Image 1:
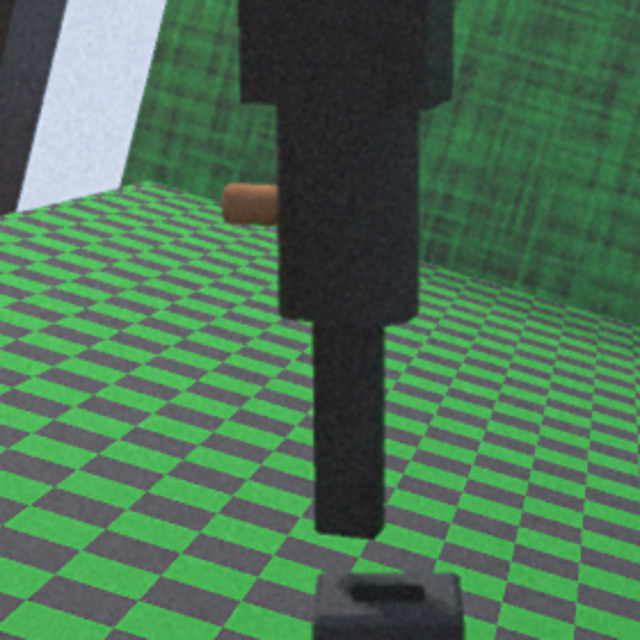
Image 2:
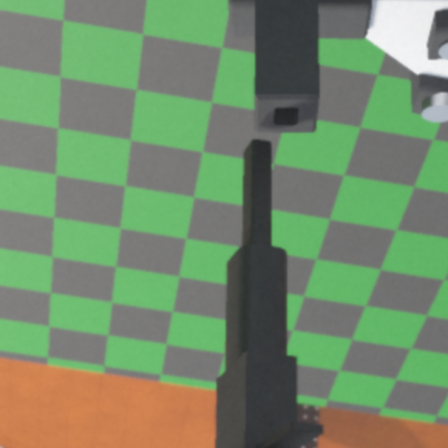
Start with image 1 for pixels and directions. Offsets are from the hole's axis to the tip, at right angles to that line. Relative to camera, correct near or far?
Near

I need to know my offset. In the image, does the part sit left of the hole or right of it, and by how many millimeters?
Left of it, 2 mm

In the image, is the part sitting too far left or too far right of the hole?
Left

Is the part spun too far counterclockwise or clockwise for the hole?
Clockwise

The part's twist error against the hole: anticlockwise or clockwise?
The twist error is clockwise.

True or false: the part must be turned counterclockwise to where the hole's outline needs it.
True
